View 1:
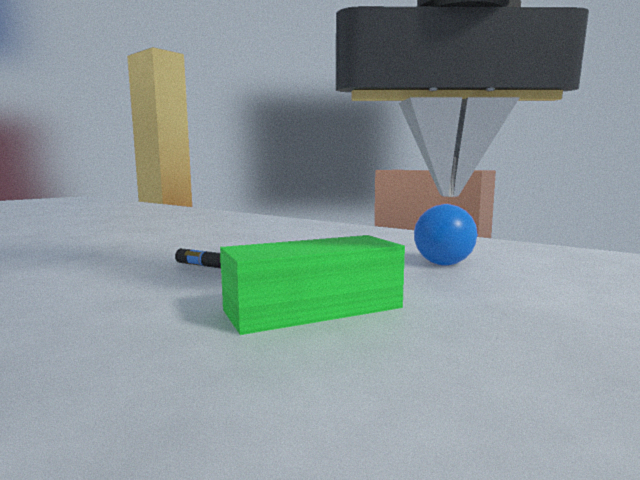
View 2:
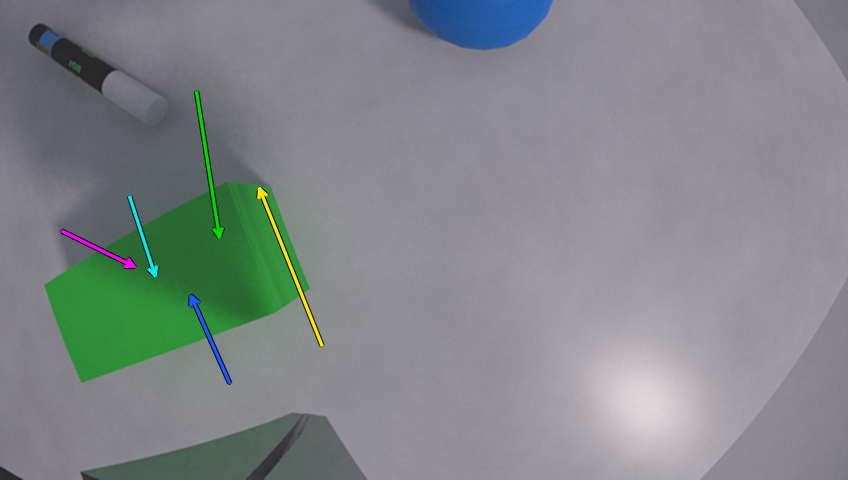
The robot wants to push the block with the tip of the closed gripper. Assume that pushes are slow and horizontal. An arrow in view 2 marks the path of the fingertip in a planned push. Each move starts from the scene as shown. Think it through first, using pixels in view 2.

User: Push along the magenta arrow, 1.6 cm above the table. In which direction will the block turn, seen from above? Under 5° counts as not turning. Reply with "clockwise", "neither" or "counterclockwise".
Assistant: Center of mass: (165, 288)
Path: (62, 231) to (133, 266)
The line of the push goes through the center of mass.
The fingertip meets that side 51° from head-on, so it slides along it, and the force ends up right of the center of mass.
That turns it counterclockwise.
Answer: counterclockwise

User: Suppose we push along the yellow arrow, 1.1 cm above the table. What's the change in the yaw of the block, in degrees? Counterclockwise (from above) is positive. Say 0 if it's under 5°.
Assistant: Center of mass: (165, 288)
Path: (321, 345) to (259, 189)
Looking along the push, its line passes 5.9 cm right of the center of mass.
Pushing on the right turns it counterclockwise.
Answer: 45
